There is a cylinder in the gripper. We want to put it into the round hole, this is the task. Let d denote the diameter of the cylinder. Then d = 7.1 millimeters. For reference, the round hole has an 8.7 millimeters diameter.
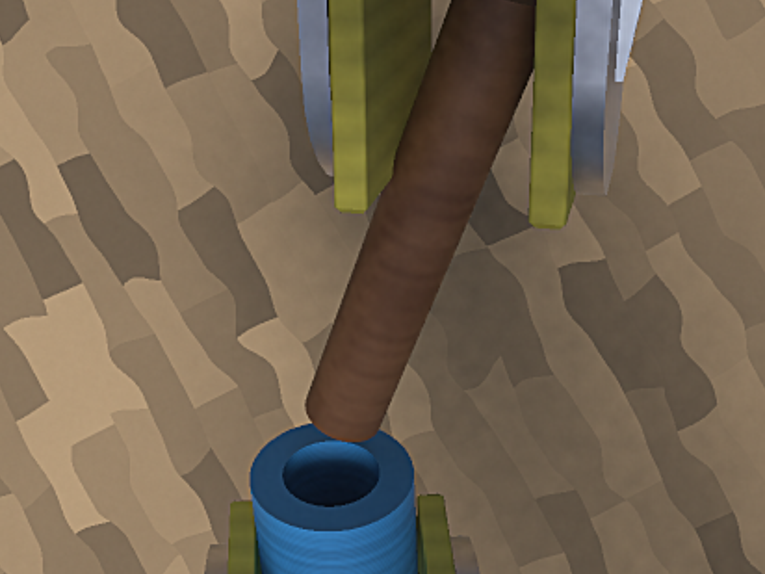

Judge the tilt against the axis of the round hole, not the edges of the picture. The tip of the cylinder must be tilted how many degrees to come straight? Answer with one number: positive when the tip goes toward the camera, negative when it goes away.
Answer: +8°
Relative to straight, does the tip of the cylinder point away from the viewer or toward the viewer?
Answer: away
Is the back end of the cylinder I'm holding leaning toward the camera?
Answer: Yes.
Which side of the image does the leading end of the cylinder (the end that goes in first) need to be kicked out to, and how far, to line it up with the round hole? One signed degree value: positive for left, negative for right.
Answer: -19°
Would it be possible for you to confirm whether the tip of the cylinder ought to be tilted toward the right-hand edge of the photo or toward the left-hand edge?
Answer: It ought to be tilted toward the right-hand edge.
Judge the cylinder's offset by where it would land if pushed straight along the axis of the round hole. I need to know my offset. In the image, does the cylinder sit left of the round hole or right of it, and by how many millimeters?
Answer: Right of it, 1.5 mm
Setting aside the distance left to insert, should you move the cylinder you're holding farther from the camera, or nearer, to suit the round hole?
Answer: Nearer
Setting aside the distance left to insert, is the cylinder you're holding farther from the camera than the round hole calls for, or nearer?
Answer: Farther
